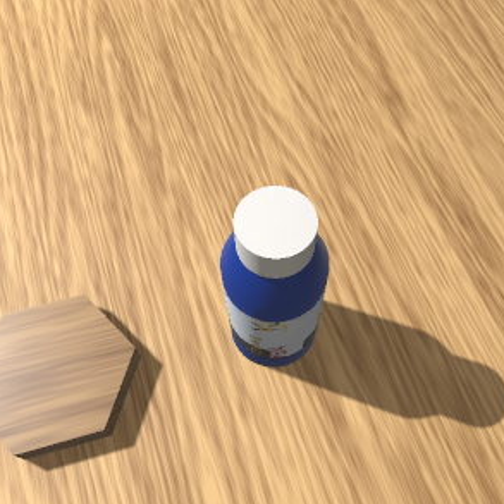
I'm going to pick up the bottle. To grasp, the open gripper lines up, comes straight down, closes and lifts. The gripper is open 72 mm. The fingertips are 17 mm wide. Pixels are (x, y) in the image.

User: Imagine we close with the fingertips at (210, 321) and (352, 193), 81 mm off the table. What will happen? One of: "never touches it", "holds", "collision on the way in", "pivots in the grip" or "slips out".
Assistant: holds
